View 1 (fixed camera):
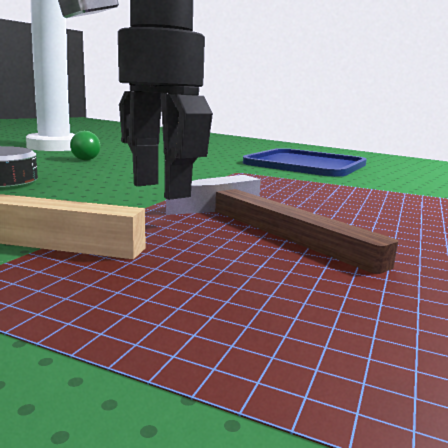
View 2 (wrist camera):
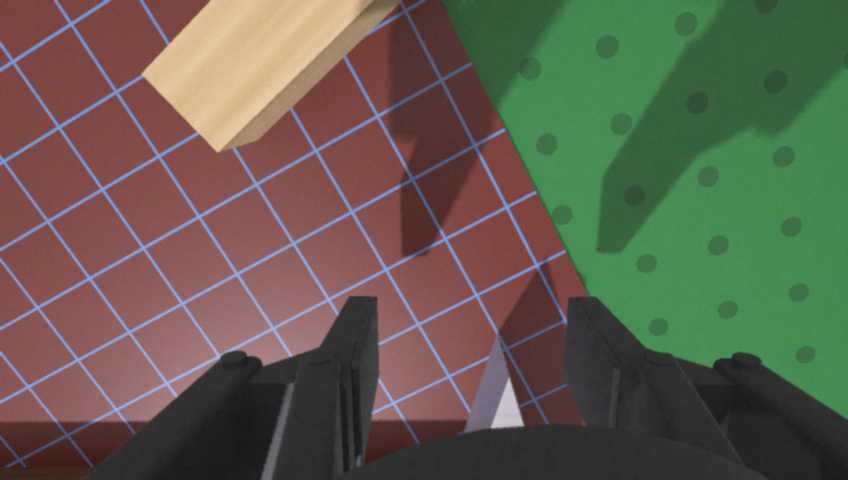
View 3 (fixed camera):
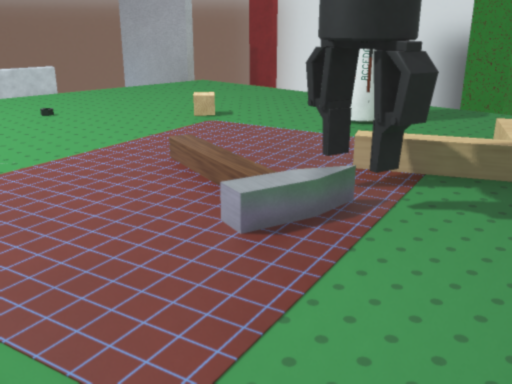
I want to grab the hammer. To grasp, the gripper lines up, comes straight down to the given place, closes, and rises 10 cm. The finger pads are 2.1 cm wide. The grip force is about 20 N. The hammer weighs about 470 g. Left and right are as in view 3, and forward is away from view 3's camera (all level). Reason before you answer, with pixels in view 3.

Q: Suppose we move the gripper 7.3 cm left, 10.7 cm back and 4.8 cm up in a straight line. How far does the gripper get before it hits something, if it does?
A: Path of the gripper's tip: (358, 161) to (261, 123)
Height above the table: 2.5 cm to 7.3 cm
Nothing is in the way.
Answer: All the way
